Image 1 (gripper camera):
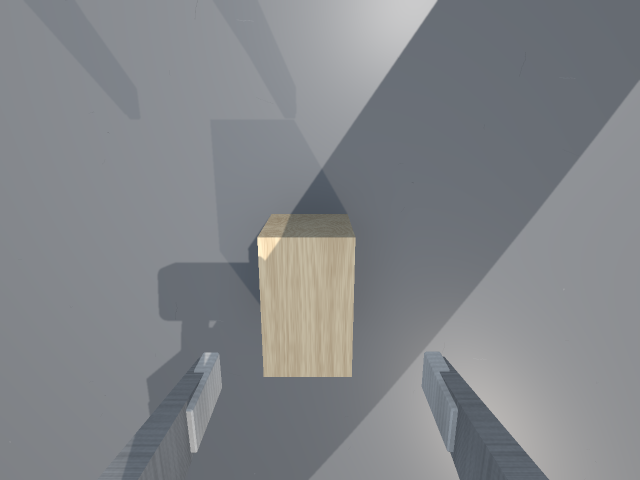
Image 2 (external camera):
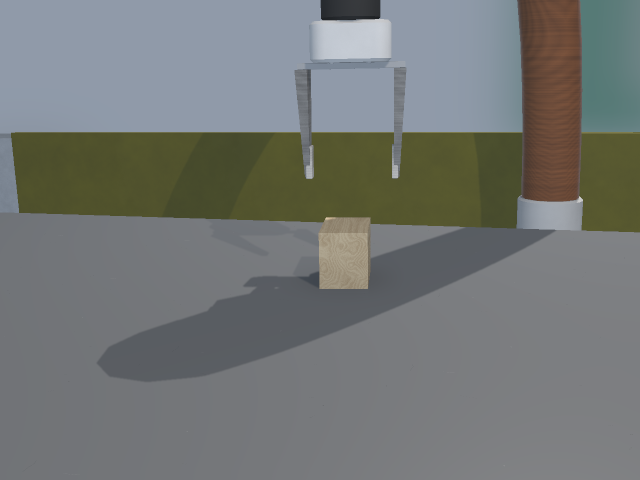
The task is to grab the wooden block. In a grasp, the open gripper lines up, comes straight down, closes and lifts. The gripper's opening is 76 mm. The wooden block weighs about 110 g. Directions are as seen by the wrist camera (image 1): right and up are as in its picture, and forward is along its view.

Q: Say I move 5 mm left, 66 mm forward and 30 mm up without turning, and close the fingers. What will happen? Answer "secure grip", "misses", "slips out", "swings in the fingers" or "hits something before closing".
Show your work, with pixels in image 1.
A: Open fingertips: (242, 274) and (380, 273)
Their height above the table: 29 mm
Way in: clear.
The fingers overlap it by 25 mm from their tips.
Width at the pads: 45 mm
Once gripped, the pads press on it head-on.
Weight: about 110 g
Center of mass: (308, 289), 10 mm horizontally from the middle of where it's gripped
The pads can hold that.
Answer: secure grip

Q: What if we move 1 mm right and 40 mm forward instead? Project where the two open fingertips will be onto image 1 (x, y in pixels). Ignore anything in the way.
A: (244, 341) and (401, 341)

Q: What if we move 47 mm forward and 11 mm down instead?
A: (245, 361) and (397, 360)

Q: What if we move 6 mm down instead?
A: (221, 386) and (422, 385)

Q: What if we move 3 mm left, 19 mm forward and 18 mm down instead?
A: (225, 398) and (403, 397)

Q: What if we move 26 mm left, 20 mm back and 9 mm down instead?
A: (126, 417) and (360, 416)

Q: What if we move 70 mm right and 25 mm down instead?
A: (405, 435) and (606, 435)

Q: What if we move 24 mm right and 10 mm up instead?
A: (283, 344) and (484, 343)

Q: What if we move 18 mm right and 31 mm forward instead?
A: (278, 347) and (444, 346)
